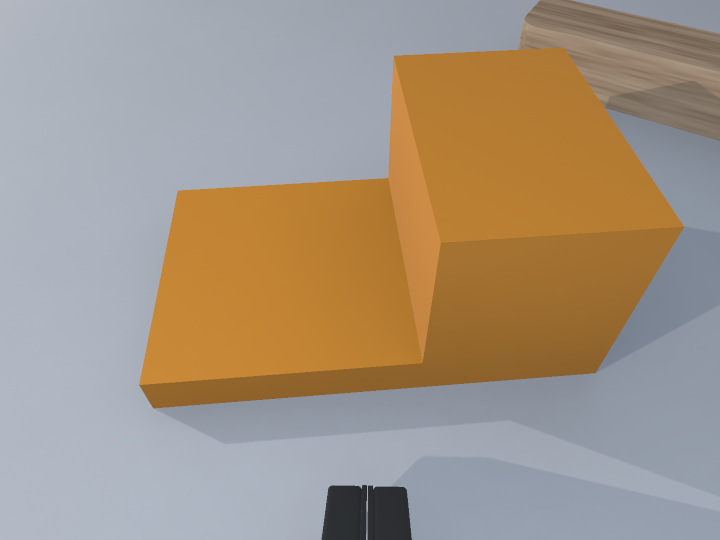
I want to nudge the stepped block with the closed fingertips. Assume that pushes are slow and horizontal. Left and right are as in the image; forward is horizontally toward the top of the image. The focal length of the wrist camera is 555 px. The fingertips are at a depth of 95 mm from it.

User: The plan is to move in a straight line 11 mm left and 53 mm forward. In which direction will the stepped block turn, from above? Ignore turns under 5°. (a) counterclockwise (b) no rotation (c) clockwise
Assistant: c
